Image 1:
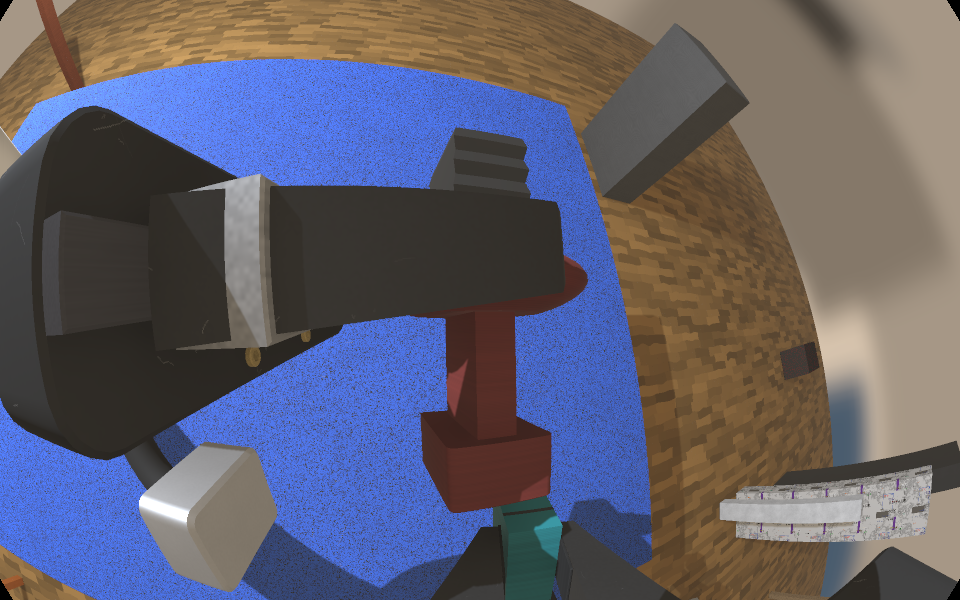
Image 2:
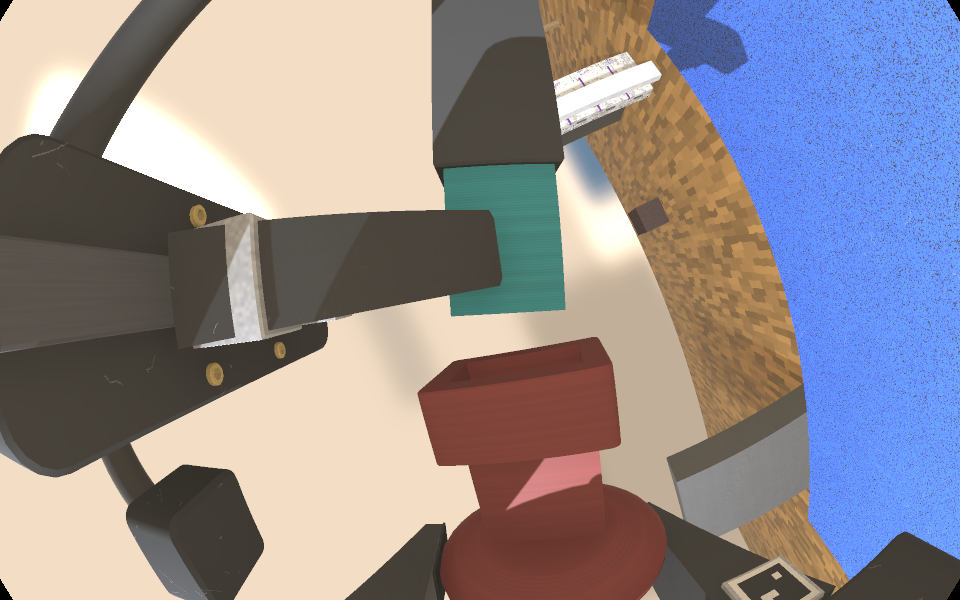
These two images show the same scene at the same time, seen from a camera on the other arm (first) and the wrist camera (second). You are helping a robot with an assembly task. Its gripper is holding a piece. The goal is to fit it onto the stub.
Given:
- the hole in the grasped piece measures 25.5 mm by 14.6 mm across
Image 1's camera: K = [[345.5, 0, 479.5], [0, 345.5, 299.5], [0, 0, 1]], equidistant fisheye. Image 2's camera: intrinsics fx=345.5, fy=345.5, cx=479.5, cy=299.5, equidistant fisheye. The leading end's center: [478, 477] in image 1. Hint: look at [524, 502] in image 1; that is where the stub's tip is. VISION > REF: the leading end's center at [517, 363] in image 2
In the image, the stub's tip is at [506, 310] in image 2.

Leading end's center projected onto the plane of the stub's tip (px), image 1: [479, 505]
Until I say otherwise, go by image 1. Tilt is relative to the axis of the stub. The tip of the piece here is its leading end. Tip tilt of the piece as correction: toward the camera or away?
As correction, the tip should be tilted 9° away from the camera.
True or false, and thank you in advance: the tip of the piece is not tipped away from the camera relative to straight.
True
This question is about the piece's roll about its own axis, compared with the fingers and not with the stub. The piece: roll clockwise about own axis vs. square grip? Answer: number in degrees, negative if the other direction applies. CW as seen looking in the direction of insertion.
-12
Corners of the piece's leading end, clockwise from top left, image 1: [421, 460], [497, 451], [553, 494], [450, 514]
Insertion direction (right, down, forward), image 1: [0.01, 1.00, 0.05]
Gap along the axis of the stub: 9.7 mm
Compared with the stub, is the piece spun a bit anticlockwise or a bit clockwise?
anticlockwise
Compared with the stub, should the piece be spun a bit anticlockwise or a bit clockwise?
clockwise
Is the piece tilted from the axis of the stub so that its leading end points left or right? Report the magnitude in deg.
Right, 1°
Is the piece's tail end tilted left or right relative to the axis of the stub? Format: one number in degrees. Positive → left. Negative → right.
+1
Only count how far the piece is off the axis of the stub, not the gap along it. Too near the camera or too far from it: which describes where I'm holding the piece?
Too near the camera.
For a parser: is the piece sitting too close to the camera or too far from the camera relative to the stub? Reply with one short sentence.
It is too close to the camera.
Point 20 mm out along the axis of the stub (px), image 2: [510, 393]
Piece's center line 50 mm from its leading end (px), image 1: [474, 288]
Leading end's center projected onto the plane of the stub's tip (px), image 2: [515, 315]
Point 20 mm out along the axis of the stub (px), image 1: [527, 441]
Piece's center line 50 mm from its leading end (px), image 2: [551, 545]
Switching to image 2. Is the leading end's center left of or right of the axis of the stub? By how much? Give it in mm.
Right, 1.7 mm
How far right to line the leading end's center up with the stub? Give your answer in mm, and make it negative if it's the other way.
-1.7
